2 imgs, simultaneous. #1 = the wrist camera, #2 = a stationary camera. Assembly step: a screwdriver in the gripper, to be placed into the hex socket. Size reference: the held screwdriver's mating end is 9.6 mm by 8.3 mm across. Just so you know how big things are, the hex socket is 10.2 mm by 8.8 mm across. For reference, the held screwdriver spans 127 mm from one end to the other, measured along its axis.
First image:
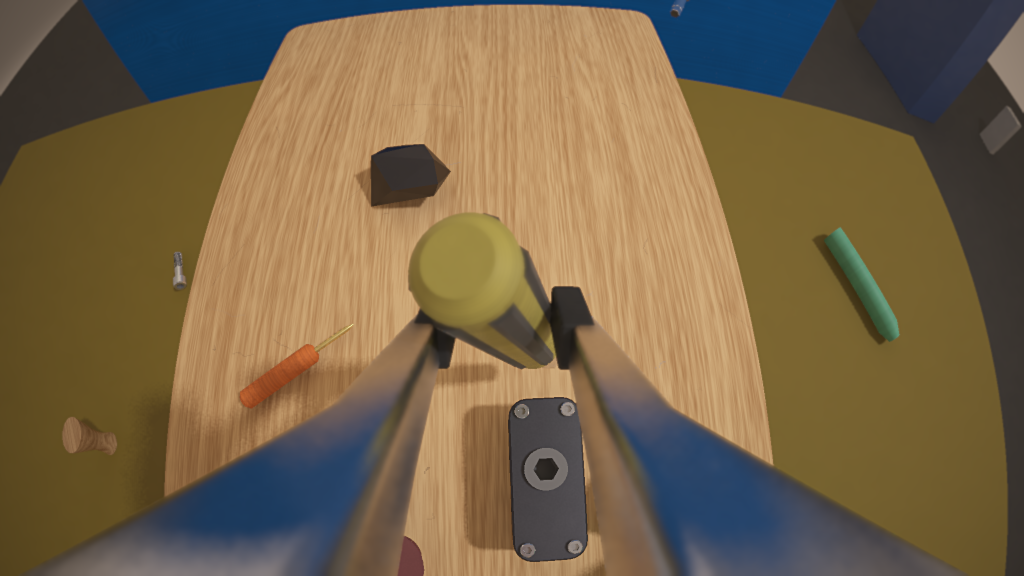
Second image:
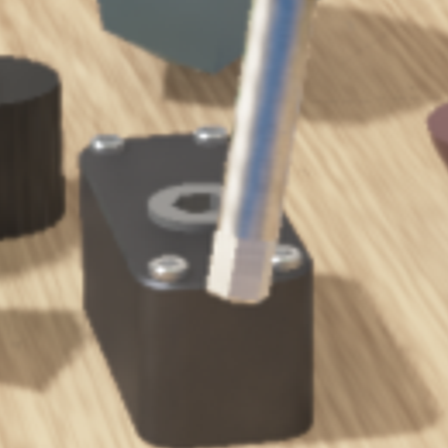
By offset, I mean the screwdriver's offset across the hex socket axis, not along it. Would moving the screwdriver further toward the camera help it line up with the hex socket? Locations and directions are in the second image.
No

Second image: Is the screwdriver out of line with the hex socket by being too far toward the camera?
Yes

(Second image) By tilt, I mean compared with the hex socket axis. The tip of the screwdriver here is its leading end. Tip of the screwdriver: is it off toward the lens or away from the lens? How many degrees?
Toward the lens, 10°

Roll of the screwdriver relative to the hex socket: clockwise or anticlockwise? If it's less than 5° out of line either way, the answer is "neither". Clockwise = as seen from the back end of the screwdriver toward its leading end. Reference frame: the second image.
neither
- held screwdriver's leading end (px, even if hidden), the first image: x=549, y=358
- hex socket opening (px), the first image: x=546, y=469
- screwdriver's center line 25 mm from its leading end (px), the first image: x=542, y=351
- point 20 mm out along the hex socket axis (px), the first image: x=551, y=469
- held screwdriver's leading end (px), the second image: x=237, y=295
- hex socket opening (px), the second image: x=200, y=203
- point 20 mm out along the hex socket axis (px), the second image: x=199, y=88
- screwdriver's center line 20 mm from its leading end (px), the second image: x=257, y=168
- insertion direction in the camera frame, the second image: [0.00, 0.89, 0.46]
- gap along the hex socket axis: 2.5 mm
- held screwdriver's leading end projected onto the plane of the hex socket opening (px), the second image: x=237, y=311
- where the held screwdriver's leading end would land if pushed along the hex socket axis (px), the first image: x=548, y=360

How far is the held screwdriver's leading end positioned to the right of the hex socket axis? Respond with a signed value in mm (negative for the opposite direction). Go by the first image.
+1.7

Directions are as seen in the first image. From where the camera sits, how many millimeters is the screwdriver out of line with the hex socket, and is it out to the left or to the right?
1.7 mm, to the right
